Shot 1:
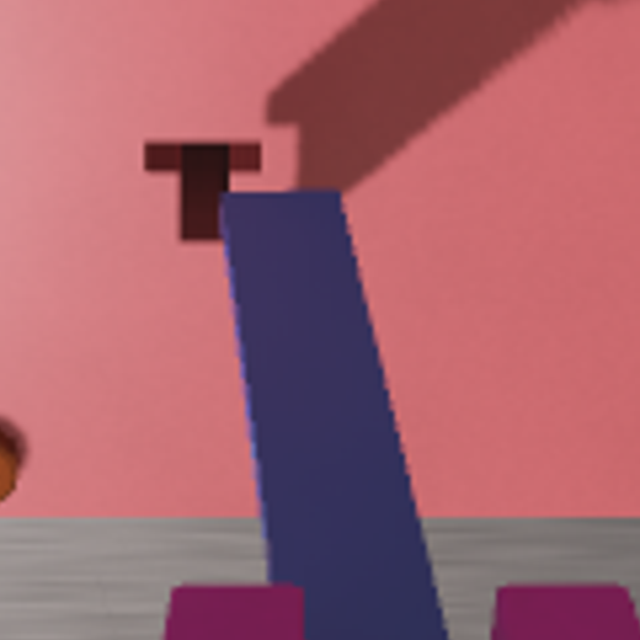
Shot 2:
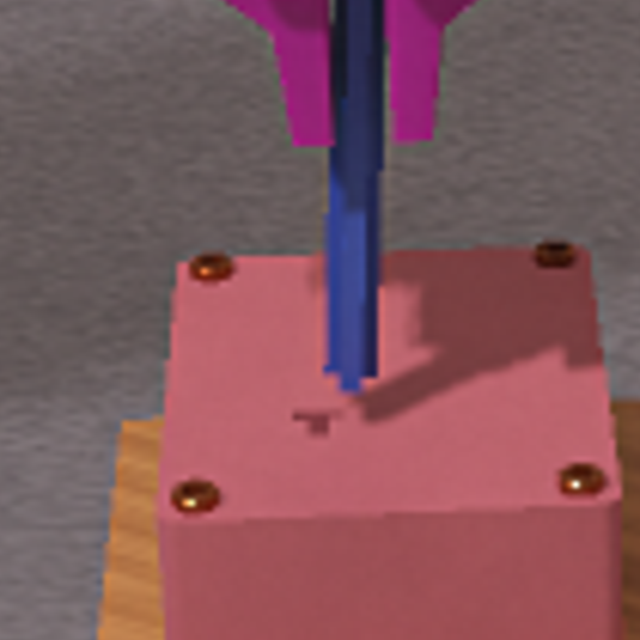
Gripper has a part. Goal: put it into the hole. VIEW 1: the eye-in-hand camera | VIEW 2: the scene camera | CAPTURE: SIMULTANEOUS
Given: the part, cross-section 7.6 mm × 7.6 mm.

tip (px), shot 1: (279, 241)
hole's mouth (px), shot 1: (203, 192)
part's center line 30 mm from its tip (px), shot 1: (334, 548)
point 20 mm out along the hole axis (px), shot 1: (202, 362)
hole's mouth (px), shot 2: (318, 423)
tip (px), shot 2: (350, 381)
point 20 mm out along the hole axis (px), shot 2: (312, 299)
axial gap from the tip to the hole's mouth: 7 mm
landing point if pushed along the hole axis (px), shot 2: (352, 421)
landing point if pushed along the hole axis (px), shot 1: (276, 191)

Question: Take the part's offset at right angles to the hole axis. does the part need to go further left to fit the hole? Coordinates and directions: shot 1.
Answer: yes

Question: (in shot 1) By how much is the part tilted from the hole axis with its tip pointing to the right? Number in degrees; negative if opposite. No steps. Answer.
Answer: -4

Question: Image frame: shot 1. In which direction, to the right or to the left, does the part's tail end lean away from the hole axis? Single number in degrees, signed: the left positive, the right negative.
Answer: -4

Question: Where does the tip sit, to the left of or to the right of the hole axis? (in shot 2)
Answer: right

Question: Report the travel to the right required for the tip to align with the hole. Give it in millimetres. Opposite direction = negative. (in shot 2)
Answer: -5
